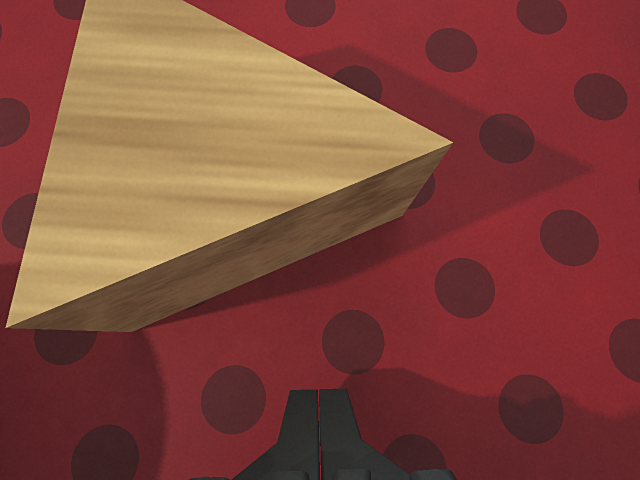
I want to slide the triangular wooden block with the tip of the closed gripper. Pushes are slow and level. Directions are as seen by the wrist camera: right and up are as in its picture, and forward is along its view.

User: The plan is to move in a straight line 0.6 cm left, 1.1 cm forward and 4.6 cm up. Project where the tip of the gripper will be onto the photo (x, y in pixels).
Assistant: (296, 214)

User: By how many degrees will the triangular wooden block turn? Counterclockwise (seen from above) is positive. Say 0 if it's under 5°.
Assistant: 14
